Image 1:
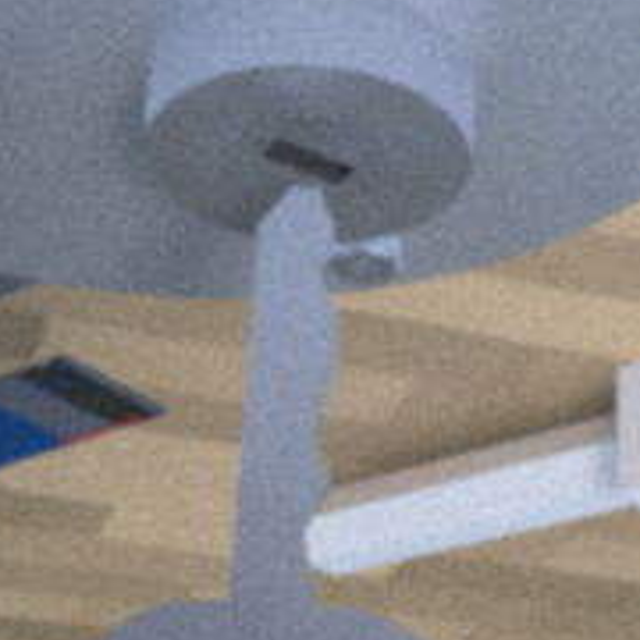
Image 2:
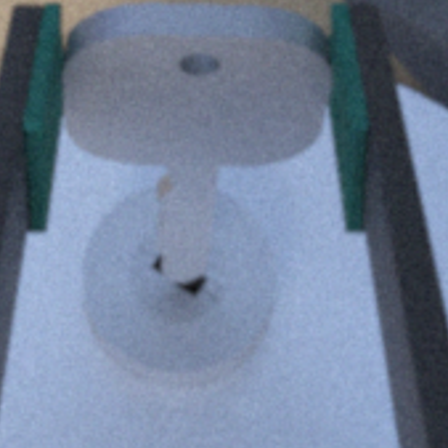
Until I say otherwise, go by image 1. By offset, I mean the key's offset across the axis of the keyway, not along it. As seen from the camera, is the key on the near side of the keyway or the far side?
near

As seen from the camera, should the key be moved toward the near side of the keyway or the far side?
far

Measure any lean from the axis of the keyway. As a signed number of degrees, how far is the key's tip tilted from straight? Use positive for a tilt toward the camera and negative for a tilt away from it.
+2°

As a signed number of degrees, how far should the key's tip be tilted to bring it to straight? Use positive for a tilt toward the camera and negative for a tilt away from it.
-2°

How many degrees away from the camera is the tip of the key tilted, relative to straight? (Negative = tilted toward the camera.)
-2°

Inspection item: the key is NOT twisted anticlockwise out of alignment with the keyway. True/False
False
